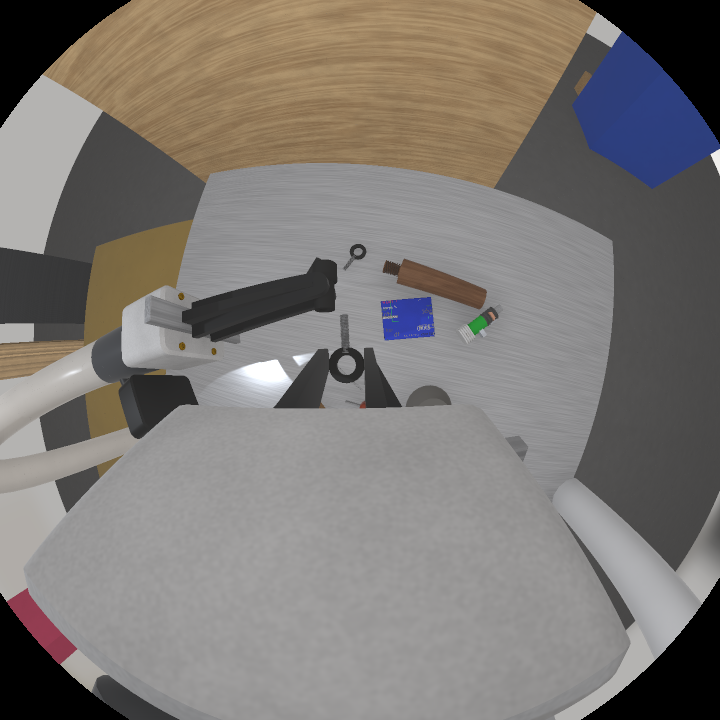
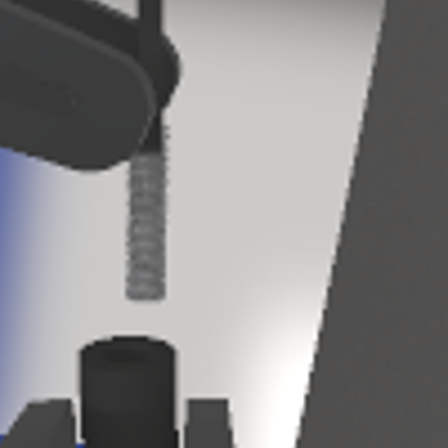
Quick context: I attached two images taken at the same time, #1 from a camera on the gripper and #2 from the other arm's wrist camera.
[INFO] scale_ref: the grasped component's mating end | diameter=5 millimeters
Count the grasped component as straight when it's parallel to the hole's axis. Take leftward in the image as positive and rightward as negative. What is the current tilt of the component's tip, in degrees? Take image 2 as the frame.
1.9°
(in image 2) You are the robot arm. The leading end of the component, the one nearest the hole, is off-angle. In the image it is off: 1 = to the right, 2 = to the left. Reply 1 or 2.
2
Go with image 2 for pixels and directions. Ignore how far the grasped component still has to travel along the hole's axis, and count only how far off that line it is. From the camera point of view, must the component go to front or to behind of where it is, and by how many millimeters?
To front, 10.4 mm
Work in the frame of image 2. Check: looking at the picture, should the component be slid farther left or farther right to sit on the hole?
Farther left
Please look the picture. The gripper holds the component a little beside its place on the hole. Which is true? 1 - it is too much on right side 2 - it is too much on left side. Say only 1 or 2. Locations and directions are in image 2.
1
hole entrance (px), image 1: [324, 310]
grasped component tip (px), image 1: [344, 314]
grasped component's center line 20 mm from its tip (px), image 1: [345, 350]
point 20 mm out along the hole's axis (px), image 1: [325, 345]
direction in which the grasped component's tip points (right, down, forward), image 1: [-0.05, -1.00, 0.03]
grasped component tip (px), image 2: [145, 297]
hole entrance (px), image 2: [127, 353]
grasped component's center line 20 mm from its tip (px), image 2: [147, 137]
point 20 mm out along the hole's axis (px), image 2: [122, 184]
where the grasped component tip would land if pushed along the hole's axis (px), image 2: [146, 321]
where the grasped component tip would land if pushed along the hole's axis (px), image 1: [343, 309]
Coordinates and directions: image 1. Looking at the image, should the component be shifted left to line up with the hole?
Yes
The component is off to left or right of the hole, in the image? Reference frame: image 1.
Right
